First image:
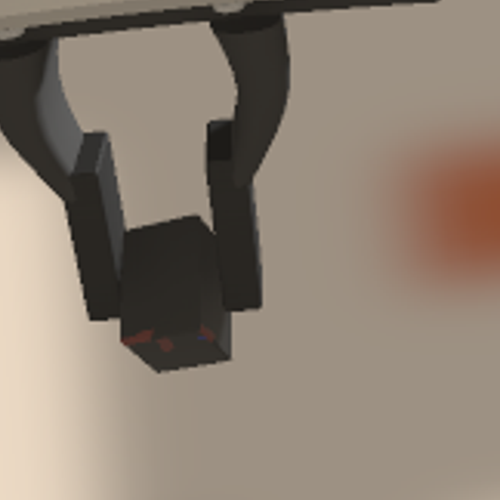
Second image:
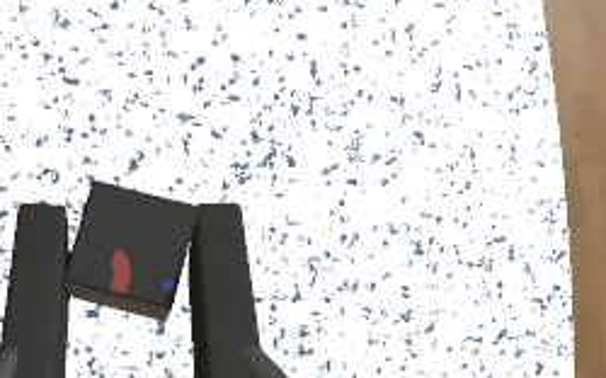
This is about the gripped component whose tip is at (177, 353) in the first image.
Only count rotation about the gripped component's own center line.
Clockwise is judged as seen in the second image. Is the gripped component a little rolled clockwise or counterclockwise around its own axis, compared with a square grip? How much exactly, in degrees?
15.2° clockwise
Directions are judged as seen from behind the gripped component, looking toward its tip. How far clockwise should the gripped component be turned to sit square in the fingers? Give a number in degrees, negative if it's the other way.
-15.2
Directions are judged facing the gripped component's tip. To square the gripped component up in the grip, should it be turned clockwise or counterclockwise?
clockwise
